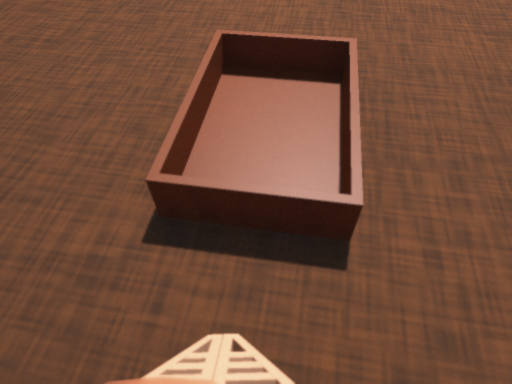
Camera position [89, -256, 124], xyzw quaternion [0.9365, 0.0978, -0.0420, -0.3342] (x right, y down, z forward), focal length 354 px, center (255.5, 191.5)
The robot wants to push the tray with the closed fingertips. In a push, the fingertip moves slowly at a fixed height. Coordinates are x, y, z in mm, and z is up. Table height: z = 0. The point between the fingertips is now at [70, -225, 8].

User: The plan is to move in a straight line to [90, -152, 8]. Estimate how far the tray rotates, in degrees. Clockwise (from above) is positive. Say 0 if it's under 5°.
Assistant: -13
